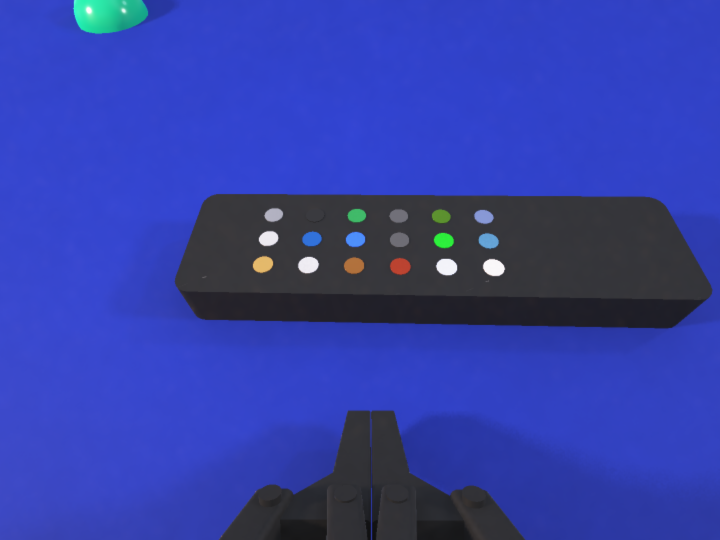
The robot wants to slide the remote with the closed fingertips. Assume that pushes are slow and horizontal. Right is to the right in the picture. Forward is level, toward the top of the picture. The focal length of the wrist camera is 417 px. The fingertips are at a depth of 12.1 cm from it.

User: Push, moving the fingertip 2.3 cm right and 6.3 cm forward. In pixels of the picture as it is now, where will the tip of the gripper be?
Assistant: (430, 261)

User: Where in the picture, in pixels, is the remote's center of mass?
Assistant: (429, 256)

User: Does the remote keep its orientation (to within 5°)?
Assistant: Yes.
